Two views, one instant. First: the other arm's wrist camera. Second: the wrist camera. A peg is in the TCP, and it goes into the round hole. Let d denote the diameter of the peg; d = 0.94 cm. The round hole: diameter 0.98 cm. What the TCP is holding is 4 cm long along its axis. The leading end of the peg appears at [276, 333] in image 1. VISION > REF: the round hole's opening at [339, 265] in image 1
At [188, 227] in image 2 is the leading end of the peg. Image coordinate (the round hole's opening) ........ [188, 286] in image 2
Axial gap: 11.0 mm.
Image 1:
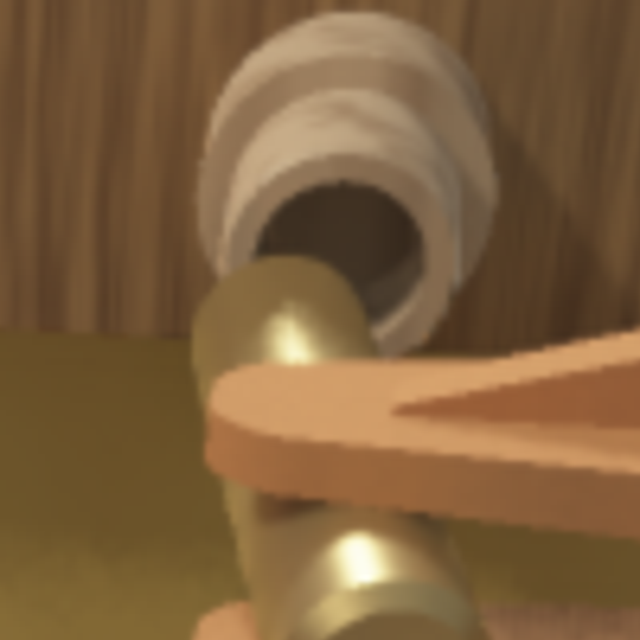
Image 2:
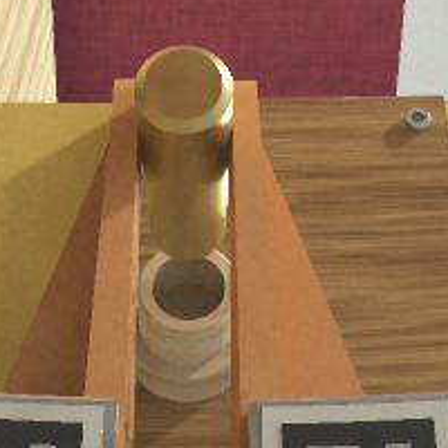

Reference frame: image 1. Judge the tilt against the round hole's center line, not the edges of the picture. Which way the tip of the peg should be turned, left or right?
It should be turned to the right.
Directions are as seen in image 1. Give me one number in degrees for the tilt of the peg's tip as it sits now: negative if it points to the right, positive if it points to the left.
+9.3°
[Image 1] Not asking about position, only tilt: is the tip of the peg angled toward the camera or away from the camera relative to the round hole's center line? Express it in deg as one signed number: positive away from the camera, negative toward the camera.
-0.8
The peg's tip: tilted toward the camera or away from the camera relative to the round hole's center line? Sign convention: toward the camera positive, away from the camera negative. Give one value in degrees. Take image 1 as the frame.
+0.8
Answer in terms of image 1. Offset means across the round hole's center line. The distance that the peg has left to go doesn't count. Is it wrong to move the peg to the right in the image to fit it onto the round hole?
No
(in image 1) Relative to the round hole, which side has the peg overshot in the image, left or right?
Left
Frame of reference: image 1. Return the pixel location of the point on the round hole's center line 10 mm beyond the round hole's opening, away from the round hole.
[334, 327]
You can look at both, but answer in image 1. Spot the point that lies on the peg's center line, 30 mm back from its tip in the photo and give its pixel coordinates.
[354, 581]
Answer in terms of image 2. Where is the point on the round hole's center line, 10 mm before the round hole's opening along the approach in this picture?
[189, 252]
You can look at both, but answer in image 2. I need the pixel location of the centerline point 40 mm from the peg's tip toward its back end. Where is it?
[183, 85]
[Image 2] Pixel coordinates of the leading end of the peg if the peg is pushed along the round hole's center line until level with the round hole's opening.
[187, 266]
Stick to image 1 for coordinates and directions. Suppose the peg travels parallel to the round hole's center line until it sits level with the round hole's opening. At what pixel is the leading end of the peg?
[285, 266]
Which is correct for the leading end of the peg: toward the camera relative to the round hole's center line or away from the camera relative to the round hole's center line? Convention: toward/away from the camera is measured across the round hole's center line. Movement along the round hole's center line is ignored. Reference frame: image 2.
away
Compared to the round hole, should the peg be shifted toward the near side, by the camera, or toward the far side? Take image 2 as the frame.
Toward the near side, 3 mm.
